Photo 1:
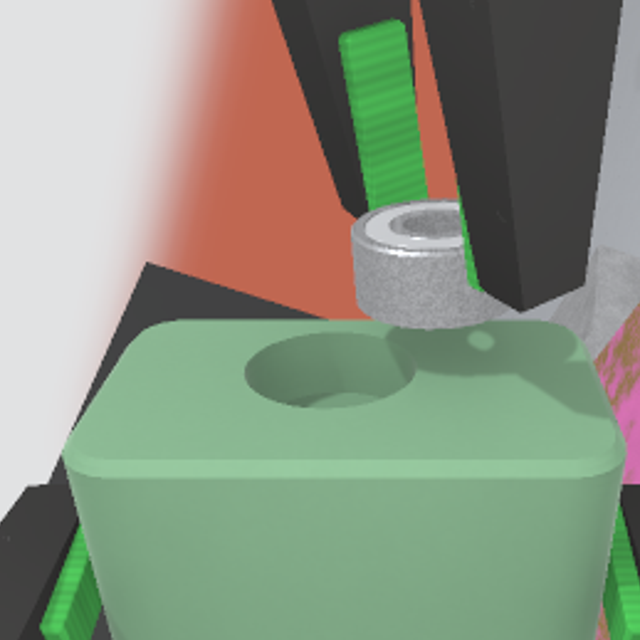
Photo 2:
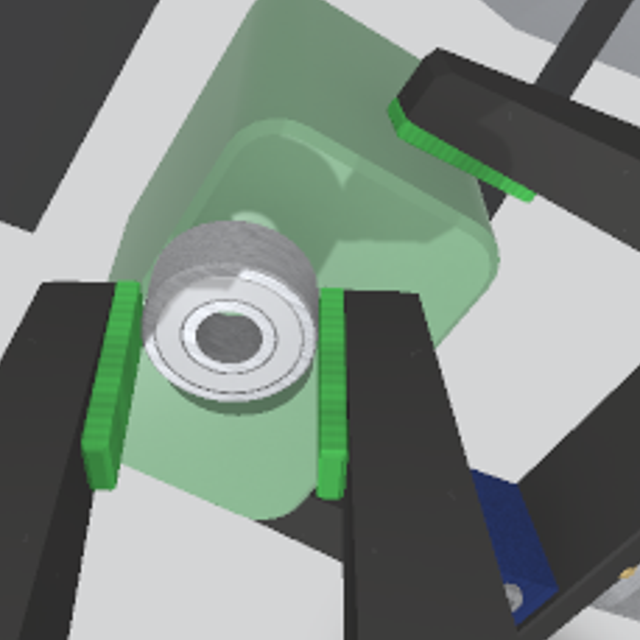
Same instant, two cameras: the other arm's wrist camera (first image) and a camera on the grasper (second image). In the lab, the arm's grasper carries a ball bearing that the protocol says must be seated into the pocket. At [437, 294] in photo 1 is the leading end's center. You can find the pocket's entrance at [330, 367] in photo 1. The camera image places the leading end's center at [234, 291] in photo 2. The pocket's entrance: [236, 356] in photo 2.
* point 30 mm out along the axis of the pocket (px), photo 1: [311, 34]
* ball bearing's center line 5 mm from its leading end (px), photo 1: [435, 247]
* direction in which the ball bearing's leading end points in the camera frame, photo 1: [0.04, 0.81, 0.58]
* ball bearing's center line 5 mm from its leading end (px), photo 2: [230, 321]
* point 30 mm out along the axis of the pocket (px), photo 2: [212, 567]
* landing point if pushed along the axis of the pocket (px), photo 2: [237, 262]
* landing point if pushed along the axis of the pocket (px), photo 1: [436, 342]
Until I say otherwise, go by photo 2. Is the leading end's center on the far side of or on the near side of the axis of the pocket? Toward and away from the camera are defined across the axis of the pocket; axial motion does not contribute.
near side
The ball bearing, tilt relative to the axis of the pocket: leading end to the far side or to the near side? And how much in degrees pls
near side, 3°
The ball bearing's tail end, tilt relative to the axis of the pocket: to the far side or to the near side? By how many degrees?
far side, 3°
